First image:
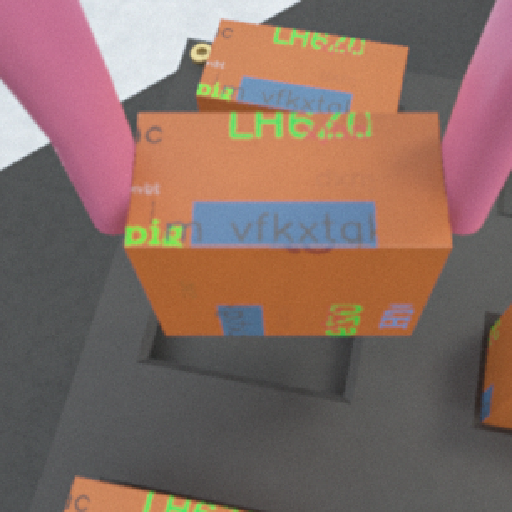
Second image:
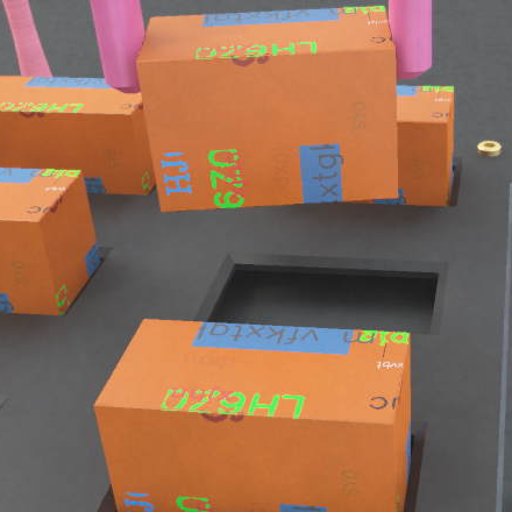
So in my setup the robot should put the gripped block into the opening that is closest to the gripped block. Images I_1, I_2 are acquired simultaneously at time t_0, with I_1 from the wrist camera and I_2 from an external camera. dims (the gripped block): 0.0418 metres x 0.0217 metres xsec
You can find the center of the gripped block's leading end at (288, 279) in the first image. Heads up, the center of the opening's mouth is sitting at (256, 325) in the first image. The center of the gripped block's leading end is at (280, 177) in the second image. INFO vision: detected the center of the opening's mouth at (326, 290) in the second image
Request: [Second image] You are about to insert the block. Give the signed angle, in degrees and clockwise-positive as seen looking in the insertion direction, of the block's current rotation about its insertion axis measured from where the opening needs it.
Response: -12°
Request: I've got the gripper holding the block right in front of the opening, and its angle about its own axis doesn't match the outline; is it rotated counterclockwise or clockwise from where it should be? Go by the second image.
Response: It's rotated 12° counterclockwise from where it should be.
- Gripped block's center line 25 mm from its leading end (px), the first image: (288, 188)
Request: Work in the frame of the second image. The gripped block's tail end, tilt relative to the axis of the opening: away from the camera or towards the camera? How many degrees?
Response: Towards, 1°
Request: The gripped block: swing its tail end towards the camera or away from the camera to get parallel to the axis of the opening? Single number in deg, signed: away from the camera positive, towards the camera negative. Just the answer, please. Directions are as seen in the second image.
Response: 1
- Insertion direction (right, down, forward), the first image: [0.00, 0.31, 0.95]
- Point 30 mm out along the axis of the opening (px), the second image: (317, 150)
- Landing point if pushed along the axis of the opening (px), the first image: (288, 332)
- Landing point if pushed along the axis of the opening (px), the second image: (290, 288)
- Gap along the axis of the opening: 24 mm
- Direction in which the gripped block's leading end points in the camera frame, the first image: [0.00, 0.33, 0.94]
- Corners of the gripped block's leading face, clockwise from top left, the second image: (172, 158), (388, 146), (398, 198), (161, 213)
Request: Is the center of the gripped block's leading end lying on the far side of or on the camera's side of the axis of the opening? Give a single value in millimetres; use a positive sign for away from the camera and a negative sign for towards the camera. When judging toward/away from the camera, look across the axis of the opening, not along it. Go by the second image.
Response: 2
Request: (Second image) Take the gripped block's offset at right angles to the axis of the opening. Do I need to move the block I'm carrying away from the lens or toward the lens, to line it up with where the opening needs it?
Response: I need to move it toward the lens.
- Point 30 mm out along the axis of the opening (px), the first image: (245, 254)
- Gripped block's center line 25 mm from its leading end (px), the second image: (268, 46)
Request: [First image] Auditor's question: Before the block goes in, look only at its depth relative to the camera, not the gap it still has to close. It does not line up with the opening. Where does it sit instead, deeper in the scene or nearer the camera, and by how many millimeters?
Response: Nearer the camera, 2 mm
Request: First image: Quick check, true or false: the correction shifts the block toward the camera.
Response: False
